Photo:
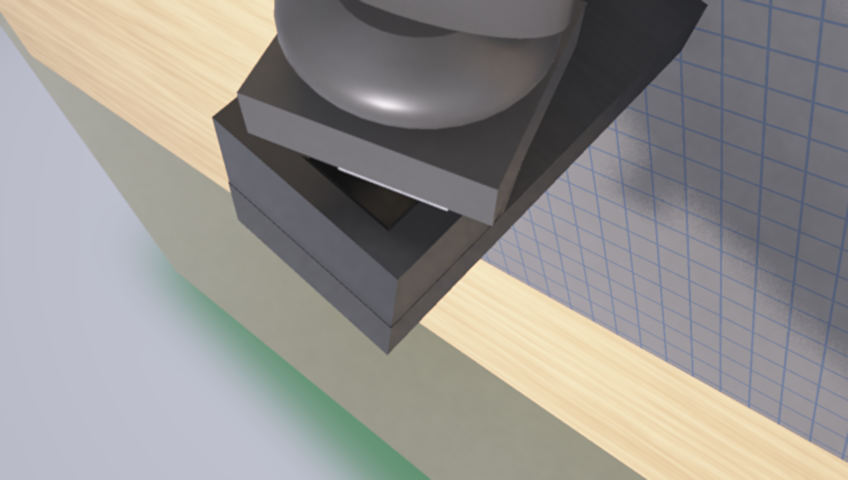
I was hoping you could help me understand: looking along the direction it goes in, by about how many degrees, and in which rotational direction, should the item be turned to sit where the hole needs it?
17.9° clockwise
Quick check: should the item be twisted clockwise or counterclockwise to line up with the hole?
clockwise
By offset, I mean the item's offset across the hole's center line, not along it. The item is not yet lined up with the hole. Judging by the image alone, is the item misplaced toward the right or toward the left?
Toward the right
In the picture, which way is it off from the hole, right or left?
right
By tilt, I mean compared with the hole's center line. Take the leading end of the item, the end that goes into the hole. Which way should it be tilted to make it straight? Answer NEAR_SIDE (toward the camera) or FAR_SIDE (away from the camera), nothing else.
FAR_SIDE
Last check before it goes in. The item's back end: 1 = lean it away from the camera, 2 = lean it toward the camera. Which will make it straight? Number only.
2
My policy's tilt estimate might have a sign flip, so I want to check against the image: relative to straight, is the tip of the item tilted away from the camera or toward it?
The tip is tilted toward the camera.
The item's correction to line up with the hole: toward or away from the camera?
Away
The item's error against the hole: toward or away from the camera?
Toward
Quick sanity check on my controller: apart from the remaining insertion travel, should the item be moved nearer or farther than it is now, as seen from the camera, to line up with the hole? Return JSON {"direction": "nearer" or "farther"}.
{"direction": "farther"}
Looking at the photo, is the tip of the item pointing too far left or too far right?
It's pointing too far right.
